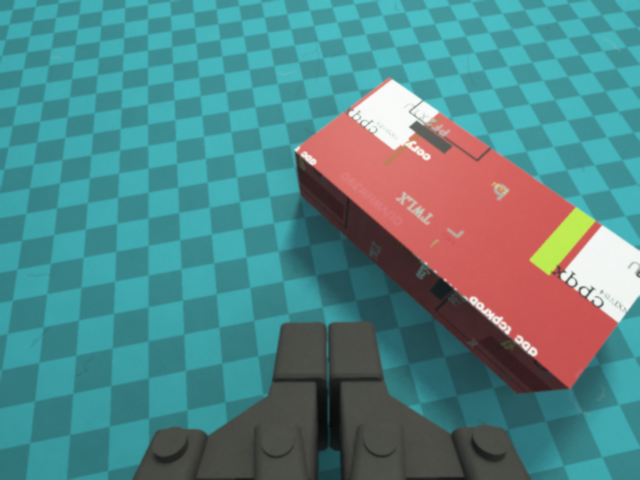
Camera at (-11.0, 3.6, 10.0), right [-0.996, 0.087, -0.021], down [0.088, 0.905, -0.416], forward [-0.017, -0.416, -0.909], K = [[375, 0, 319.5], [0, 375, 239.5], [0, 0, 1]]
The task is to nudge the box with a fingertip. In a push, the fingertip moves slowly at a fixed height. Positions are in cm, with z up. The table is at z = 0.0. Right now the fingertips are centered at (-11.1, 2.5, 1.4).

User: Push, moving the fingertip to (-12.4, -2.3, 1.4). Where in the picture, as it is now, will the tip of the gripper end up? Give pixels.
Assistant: (358, 170)

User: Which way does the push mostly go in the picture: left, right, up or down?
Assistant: up

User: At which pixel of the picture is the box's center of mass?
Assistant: (448, 224)

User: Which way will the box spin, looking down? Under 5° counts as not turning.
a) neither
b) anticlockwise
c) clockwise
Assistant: c

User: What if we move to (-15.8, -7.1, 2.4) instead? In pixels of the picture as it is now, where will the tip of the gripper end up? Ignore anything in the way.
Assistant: (450, 13)
